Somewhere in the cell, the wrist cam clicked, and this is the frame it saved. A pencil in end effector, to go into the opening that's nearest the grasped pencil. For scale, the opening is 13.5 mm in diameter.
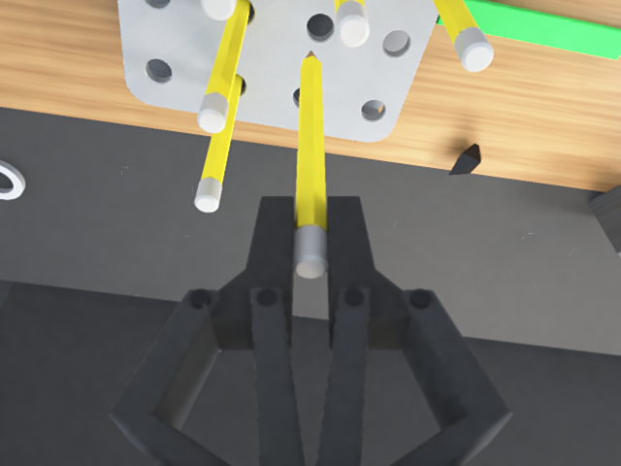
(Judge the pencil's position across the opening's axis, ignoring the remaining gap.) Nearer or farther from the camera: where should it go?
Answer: farther
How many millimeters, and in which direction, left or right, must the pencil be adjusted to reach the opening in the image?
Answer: 4 mm, right
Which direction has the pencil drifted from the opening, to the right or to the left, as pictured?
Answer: It has drifted to the left.
